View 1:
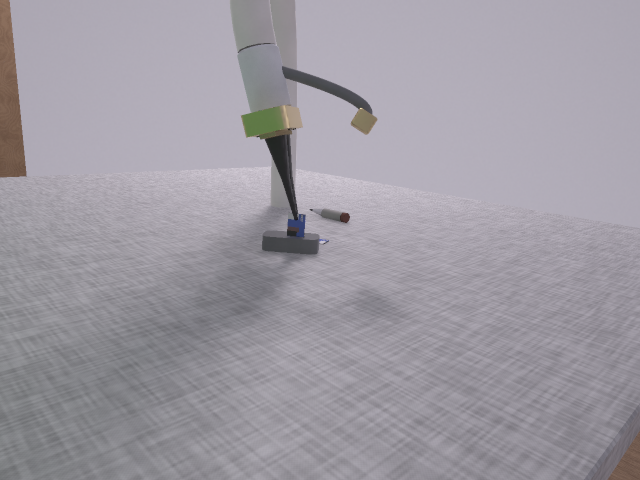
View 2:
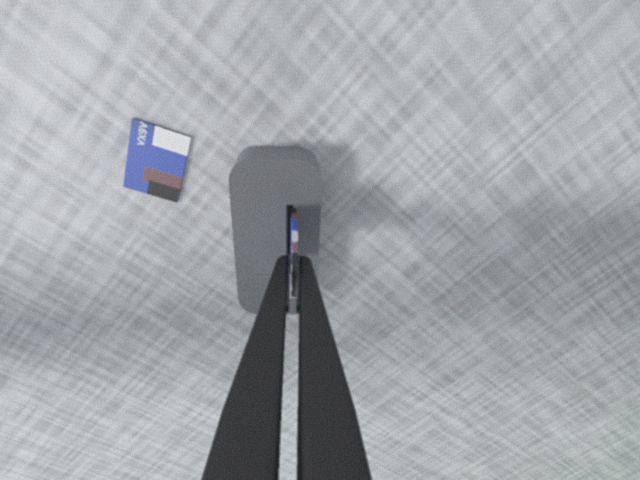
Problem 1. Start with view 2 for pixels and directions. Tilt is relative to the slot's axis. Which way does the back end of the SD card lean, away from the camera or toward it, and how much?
Toward the camera, 2 degrees.
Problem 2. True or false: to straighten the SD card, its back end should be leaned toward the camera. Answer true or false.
false
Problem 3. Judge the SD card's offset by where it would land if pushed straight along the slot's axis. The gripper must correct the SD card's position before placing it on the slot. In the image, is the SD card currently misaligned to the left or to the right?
To the right
